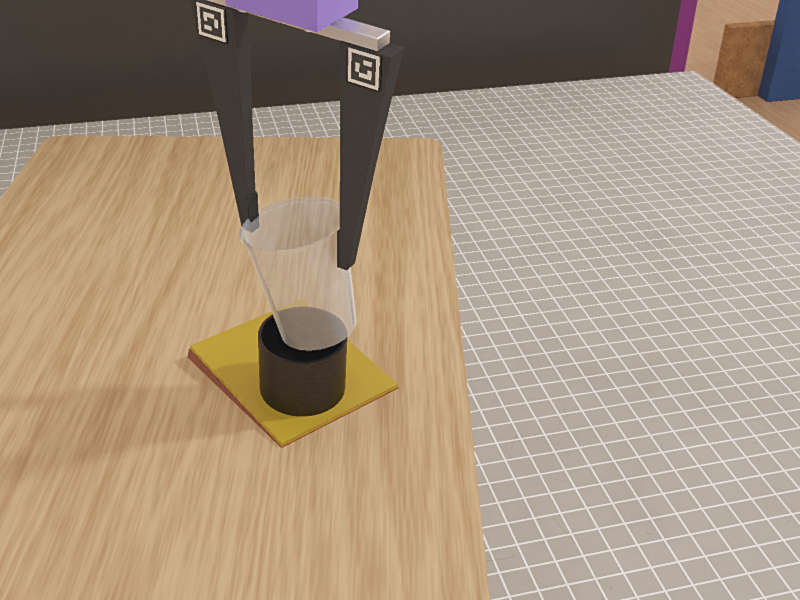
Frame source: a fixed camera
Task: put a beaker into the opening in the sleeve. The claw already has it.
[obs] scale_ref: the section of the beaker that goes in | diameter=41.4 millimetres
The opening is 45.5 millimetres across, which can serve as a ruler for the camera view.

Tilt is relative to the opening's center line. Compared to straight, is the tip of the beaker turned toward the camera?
Yes
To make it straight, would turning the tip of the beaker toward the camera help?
No
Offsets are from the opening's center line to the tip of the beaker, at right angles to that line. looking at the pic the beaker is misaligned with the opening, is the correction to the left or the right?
to the left
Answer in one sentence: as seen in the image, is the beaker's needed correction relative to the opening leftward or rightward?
Its needed correction is leftward.
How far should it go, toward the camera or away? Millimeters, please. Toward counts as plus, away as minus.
-3.5 mm
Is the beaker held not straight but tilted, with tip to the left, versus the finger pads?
no
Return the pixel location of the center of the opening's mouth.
[302, 334]
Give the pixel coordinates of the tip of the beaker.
[318, 326]
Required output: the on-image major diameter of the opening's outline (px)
83
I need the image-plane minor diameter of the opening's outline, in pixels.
53
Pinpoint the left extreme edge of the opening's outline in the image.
[261, 333]
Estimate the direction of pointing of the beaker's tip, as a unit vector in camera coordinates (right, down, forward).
[0.15, 0.82, 0.55]
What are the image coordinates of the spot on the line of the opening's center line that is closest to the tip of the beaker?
[302, 322]
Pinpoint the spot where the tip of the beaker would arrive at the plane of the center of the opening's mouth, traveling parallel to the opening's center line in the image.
[318, 338]
